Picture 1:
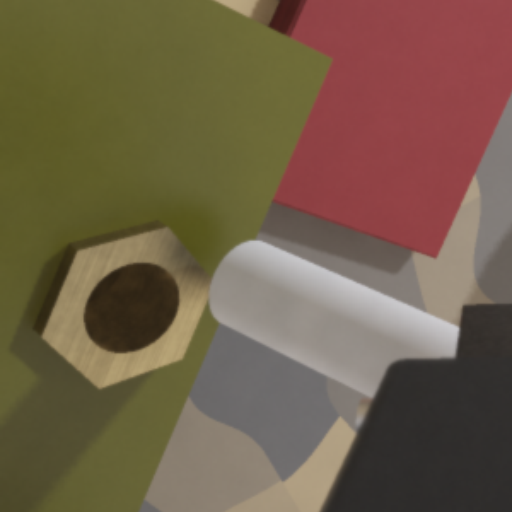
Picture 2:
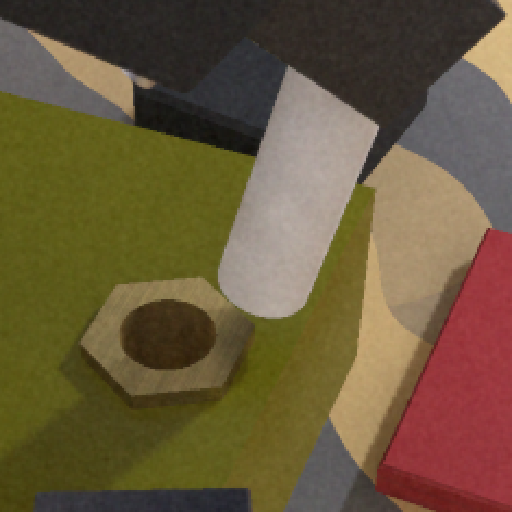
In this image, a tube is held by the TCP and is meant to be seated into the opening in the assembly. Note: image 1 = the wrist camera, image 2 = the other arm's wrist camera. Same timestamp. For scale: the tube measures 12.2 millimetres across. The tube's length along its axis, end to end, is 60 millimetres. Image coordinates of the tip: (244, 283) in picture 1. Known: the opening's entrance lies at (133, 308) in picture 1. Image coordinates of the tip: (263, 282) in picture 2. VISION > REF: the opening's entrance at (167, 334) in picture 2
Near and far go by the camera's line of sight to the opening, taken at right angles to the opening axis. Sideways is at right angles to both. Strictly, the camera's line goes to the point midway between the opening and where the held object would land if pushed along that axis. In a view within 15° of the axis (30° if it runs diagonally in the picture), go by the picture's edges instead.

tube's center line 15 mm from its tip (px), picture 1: (328, 322)
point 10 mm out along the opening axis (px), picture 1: (170, 338)
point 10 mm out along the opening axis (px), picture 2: (165, 279)
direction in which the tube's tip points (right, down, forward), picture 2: [-0.20, 0.64, 0.74]
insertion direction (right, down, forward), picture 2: [0.03, 0.67, 0.74]
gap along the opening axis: 5.9 mm
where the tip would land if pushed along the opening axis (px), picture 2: (261, 314)
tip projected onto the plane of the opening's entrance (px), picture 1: (221, 267)
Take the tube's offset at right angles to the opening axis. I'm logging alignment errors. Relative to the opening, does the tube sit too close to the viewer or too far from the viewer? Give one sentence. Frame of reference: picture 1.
It sits too far from the viewer.
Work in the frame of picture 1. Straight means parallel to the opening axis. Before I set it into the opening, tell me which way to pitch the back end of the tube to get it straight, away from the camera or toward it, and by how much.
Toward the camera by 10°
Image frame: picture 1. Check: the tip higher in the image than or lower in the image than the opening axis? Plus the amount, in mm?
11.1 mm higher
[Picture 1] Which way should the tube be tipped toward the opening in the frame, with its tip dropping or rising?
rising
